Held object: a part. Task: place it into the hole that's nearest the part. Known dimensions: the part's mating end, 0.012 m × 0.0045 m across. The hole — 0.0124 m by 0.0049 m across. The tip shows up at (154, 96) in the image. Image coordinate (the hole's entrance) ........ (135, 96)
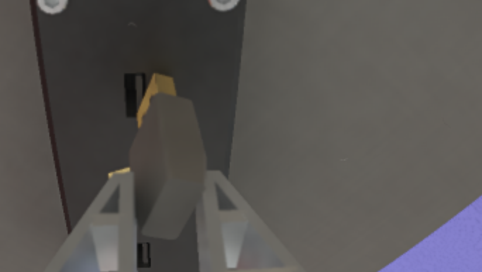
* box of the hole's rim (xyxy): [123, 72, 146, 118]
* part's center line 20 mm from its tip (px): (163, 153)
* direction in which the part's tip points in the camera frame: [-0.12, -0.63, 0.77]

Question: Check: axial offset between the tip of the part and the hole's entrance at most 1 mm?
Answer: yes
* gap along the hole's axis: 0.4 mm
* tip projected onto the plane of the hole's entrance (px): (154, 95)
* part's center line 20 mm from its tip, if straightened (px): (156, 153)

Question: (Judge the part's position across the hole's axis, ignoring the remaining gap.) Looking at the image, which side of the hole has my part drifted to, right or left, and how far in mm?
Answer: Right, 4.3 mm

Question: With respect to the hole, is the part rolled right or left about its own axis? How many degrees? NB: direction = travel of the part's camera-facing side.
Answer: 21° right

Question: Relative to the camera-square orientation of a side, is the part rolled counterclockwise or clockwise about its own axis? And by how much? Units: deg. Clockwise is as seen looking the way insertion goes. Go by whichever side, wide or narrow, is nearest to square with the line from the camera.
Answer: 27° clockwise

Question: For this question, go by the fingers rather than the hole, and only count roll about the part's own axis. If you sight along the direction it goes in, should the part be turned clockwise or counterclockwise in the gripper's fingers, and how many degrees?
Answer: Counterclockwise, 21 degrees

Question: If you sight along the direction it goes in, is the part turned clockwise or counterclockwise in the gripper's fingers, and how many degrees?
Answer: Clockwise, 21 degrees

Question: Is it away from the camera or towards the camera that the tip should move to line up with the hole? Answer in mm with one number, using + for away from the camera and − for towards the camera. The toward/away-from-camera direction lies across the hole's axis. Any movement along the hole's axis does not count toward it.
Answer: +0.1
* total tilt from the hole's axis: 4°
